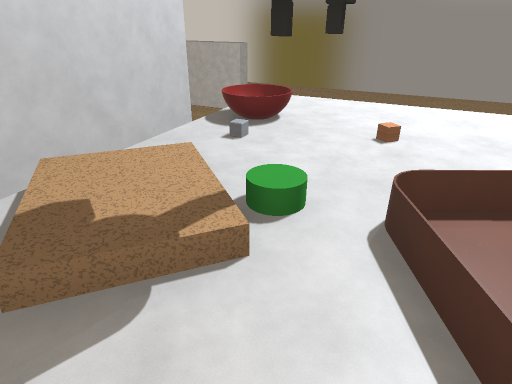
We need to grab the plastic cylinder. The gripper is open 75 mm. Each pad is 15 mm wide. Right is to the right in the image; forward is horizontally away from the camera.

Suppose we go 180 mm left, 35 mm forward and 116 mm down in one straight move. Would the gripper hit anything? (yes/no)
no
